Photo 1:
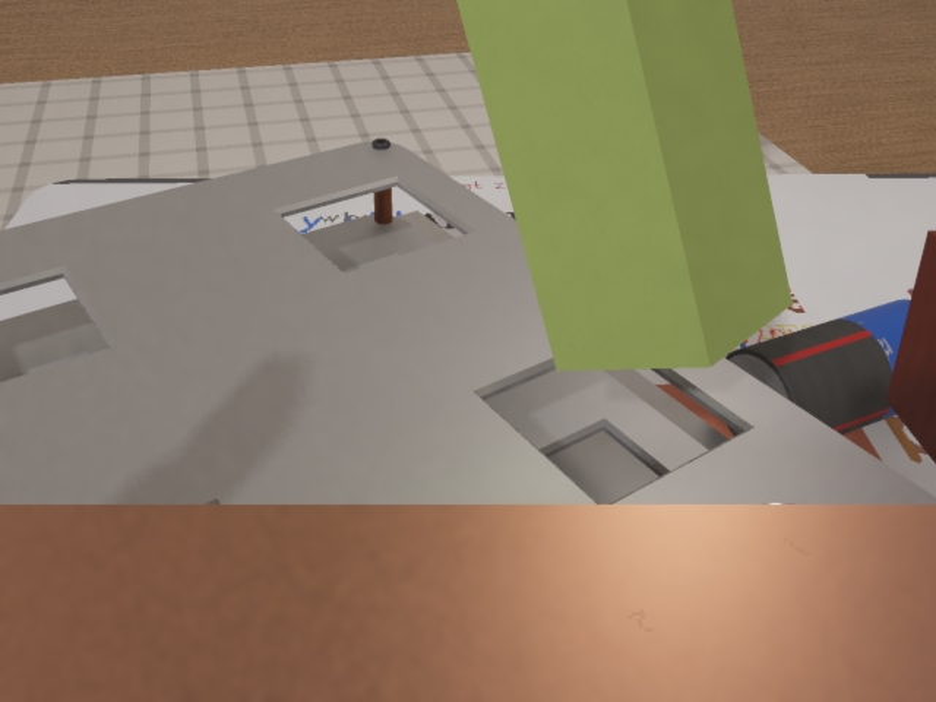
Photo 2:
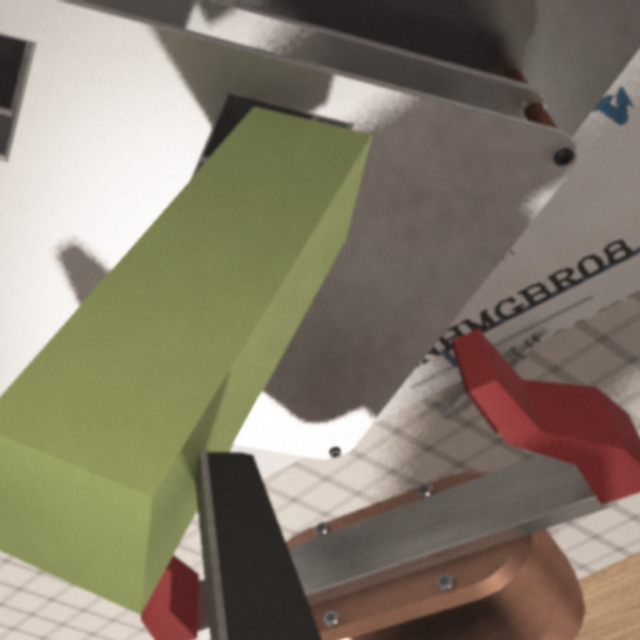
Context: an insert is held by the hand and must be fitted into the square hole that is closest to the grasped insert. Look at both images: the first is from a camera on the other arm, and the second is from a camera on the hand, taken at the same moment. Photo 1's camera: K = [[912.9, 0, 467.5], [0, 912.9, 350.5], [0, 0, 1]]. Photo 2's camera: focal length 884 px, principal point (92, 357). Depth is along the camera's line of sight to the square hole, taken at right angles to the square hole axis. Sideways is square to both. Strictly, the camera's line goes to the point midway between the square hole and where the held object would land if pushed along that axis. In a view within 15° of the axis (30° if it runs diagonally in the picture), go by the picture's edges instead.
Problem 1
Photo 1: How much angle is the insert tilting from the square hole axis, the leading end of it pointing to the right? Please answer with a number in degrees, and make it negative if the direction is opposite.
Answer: 22

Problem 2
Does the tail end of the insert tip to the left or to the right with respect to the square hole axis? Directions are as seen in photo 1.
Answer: Left

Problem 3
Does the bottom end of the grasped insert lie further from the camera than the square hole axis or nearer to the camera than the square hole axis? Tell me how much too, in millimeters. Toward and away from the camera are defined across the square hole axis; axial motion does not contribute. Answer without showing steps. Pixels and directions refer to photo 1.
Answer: Further, 3.5 mm

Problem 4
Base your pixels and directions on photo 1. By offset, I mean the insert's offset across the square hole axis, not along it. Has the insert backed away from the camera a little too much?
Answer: Yes

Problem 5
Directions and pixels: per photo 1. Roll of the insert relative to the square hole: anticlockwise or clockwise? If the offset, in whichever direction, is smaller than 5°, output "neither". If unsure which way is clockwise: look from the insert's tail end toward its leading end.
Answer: Anticlockwise

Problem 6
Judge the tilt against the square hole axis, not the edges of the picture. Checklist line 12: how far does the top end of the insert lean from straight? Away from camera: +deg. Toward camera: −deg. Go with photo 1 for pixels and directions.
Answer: 18°
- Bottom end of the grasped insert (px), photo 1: (674, 337)
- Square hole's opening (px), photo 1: (611, 409)
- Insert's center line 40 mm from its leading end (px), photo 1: (616, 90)
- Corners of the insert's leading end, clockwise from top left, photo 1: (556, 371), (646, 314), (792, 303), (710, 367)
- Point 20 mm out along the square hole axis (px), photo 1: (625, 310)
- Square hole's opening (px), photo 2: (264, 164)
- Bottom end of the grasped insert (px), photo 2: (300, 174)
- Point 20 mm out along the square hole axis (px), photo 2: (275, 212)
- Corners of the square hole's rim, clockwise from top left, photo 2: (229, 95), (349, 126), (295, 225), (185, 199)
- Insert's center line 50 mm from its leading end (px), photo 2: (226, 282)
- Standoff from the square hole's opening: 14.1 mm
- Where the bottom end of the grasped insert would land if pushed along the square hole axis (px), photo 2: (291, 141)
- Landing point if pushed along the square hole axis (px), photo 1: (661, 404)

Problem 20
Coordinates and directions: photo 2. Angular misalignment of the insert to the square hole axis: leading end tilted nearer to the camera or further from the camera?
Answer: Further
